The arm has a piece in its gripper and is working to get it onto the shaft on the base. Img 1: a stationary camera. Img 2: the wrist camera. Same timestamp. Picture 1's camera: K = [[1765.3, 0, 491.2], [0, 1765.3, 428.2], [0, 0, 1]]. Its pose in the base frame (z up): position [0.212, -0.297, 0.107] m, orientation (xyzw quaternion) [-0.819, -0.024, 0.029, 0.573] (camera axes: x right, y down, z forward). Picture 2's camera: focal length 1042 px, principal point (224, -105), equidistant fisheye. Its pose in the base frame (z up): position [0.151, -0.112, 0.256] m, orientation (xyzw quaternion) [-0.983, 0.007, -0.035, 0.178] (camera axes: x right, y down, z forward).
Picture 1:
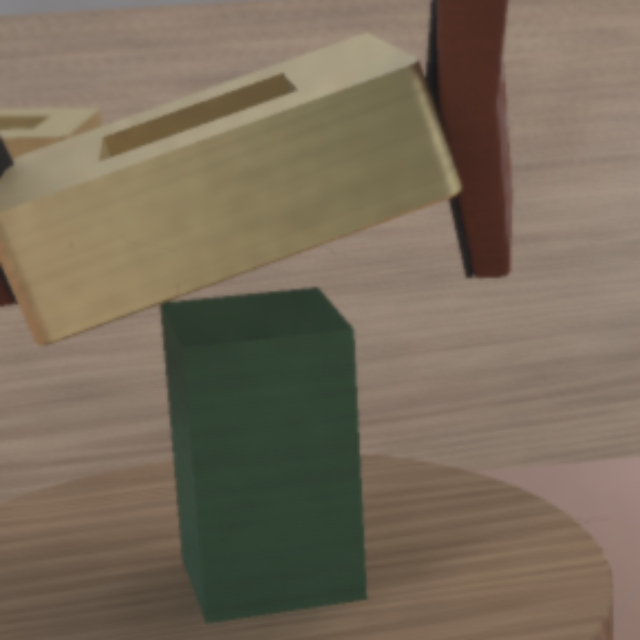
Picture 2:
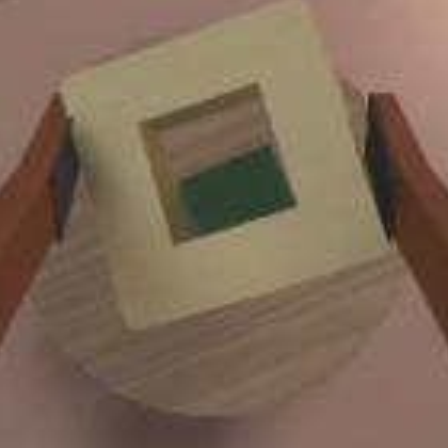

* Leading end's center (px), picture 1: (240, 232)
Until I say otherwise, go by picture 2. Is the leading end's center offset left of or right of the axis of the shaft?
Left
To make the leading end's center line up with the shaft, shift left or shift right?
Right
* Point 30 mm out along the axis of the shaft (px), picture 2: (258, 196)
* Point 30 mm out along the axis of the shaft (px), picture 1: (236, 56)
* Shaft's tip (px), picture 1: (254, 315)
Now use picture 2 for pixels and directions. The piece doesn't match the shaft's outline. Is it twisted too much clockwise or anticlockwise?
clockwise
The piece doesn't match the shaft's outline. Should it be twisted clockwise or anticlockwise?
anticlockwise
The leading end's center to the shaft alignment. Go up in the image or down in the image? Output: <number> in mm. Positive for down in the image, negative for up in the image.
6.5
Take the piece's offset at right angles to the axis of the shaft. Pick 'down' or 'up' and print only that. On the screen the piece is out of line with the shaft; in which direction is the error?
up
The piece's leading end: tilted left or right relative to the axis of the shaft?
Right
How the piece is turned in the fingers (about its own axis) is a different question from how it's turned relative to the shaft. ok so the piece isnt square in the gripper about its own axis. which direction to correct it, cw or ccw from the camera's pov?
cw
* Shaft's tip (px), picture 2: (243, 206)
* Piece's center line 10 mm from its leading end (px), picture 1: (210, 153)
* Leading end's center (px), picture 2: (234, 169)
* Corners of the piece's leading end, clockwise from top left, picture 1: (55, 264), (403, 139), (466, 192), (34, 350)
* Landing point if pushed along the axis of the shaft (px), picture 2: (230, 173)
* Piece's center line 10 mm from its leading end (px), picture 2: (221, 166)
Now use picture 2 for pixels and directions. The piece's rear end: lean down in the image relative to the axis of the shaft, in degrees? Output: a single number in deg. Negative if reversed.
1.4
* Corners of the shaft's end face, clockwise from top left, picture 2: (178, 180), (269, 143), (308, 231), (217, 270)
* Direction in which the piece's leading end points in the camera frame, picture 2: [0.23, 0.32, 0.92]
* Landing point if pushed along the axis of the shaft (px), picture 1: (245, 300)
